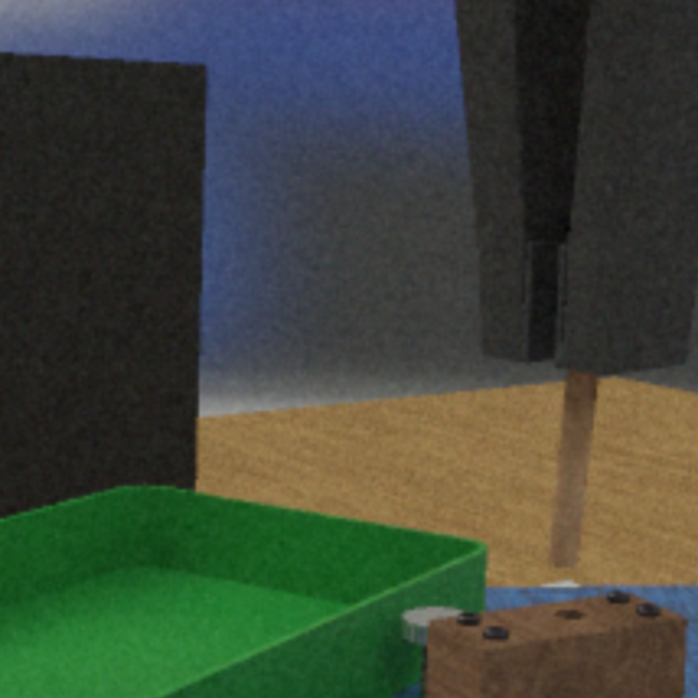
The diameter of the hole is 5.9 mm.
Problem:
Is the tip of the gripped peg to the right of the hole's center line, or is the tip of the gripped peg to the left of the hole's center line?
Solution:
left

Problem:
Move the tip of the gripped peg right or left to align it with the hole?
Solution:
right

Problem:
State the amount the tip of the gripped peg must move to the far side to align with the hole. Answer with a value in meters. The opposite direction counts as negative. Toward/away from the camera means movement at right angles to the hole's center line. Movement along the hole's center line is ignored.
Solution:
+0.0023

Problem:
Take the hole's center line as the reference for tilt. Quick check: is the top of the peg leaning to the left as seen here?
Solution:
No.

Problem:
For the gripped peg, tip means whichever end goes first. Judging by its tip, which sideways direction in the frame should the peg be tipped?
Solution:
Right
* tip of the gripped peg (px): (561, 563)
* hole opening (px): (570, 614)
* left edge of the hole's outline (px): (553, 613)
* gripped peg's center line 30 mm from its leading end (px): (580, 398)
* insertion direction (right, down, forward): [-0.04, 1.00, 0.08]
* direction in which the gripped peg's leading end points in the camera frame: [-0.10, 0.99, 0.10]
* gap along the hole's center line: 0.0099 m
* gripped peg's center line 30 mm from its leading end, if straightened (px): (569, 396)
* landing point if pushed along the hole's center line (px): (559, 617)
